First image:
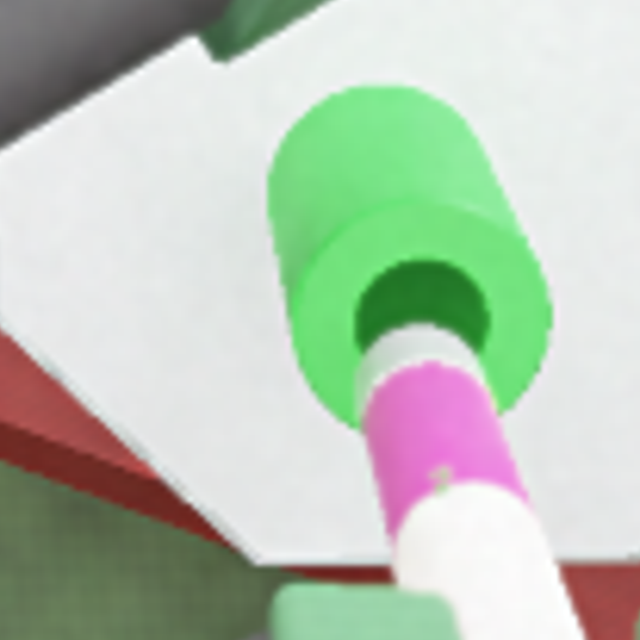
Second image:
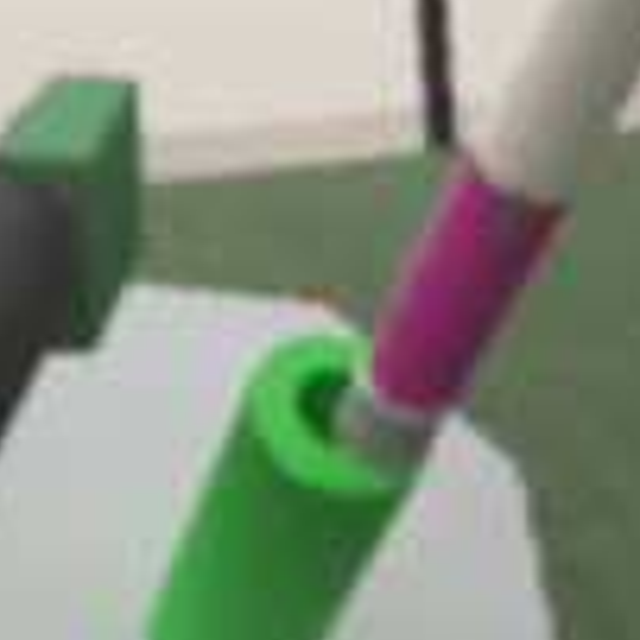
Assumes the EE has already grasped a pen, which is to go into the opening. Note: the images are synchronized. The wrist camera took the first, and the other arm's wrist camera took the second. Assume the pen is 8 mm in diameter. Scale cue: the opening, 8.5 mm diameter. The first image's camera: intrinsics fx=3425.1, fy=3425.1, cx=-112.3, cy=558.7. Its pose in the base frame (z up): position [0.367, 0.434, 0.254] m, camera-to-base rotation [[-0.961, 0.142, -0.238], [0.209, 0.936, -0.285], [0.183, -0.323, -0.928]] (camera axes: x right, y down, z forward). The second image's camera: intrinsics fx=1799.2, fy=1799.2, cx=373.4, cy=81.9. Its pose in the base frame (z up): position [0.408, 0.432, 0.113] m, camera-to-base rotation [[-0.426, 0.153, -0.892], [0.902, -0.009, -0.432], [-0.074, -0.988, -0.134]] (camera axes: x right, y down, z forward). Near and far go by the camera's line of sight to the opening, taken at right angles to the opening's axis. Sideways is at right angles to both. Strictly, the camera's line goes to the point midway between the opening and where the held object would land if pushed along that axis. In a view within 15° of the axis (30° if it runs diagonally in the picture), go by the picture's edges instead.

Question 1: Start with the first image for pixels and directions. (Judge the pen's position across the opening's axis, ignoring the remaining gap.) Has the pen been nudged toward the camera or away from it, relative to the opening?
Away from it
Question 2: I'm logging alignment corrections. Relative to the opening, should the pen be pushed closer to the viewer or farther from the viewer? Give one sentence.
It should be pushed closer to the viewer.
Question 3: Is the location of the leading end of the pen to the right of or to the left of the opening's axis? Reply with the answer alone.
left
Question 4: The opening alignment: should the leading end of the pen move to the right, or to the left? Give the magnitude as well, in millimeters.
1 mm right
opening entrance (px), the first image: [421, 323]
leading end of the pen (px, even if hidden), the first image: [416, 383]
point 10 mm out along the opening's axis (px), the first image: [436, 367]
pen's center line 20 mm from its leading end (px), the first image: [446, 480]
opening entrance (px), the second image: [344, 409]
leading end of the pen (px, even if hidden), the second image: [378, 439]
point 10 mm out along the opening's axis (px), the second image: [382, 333]
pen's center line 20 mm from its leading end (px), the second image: [462, 283]
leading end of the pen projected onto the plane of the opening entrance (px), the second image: [377, 441]
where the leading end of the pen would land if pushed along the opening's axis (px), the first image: [416, 383]
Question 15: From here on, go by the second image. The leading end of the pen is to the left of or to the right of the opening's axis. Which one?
right
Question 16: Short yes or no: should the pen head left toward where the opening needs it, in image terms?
Yes
